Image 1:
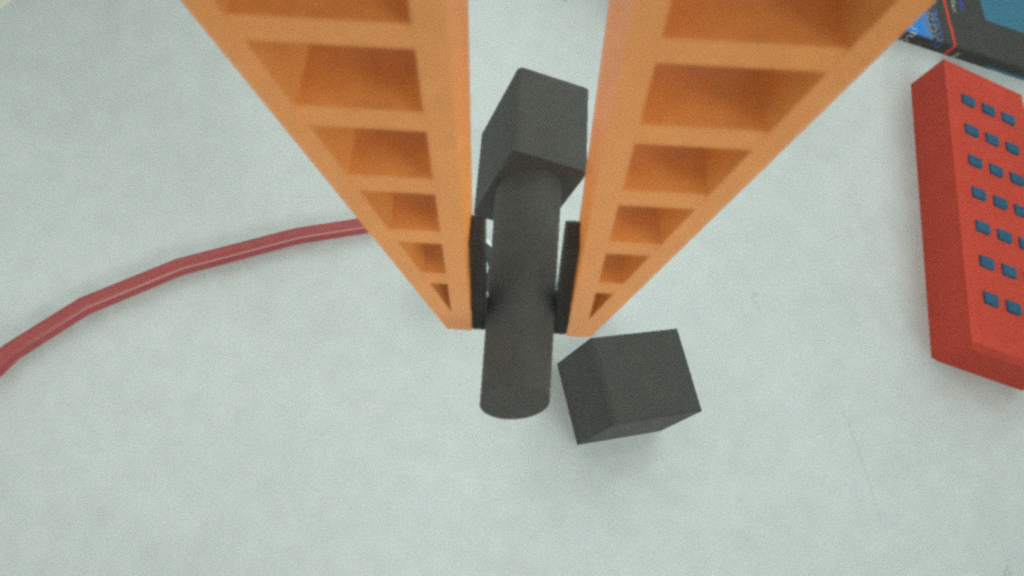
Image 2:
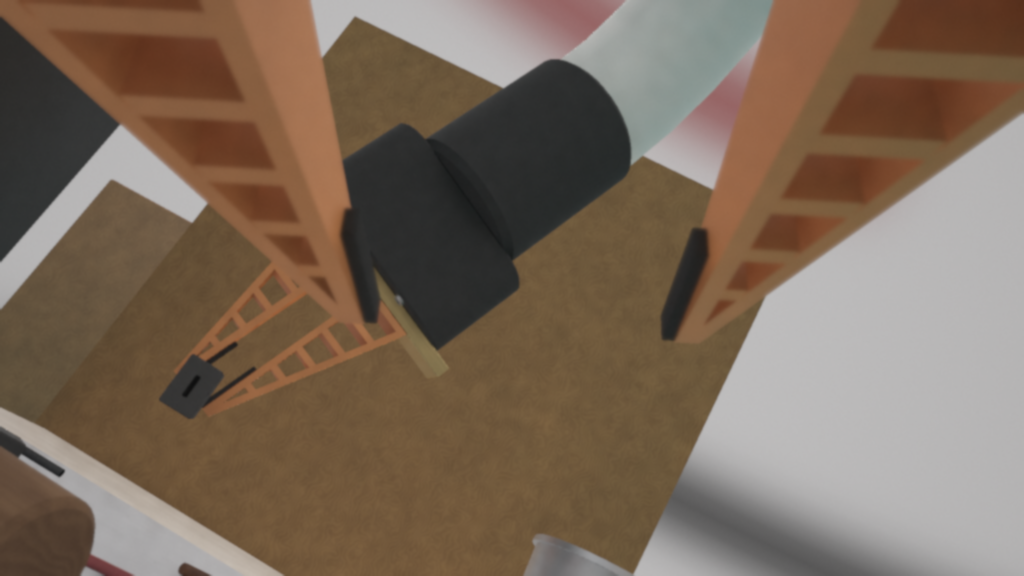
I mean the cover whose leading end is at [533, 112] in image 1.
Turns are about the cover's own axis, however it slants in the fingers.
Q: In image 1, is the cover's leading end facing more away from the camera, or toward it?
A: away
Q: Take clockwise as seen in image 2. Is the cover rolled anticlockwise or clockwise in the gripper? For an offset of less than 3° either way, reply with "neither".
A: anticlockwise
